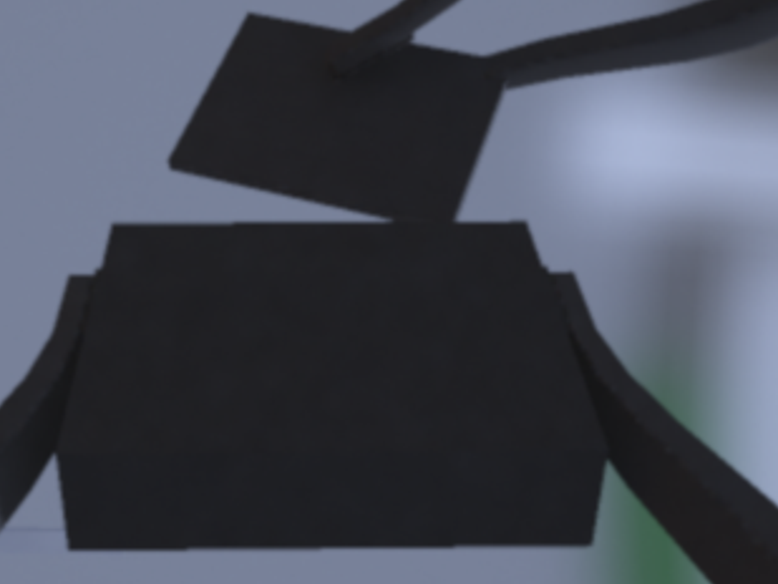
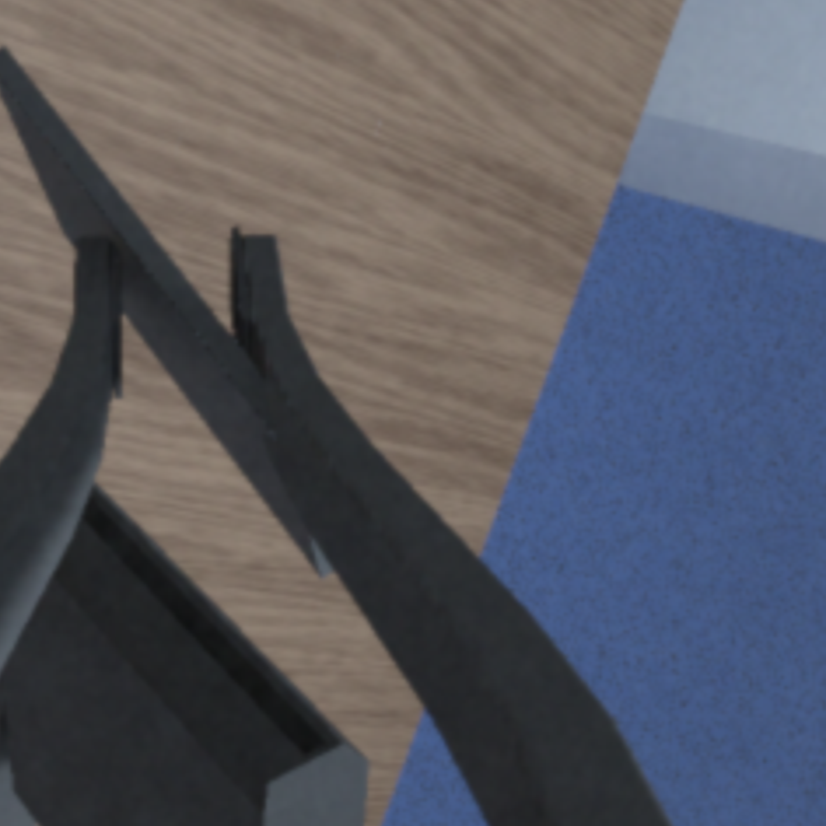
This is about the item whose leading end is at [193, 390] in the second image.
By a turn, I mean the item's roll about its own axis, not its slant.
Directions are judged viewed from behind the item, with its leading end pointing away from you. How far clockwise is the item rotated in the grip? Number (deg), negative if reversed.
-32
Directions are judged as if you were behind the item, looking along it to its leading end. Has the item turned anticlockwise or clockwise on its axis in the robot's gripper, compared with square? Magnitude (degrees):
Anticlockwise, 32 deg
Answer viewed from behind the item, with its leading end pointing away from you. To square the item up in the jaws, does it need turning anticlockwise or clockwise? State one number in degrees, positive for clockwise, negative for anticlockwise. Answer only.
32
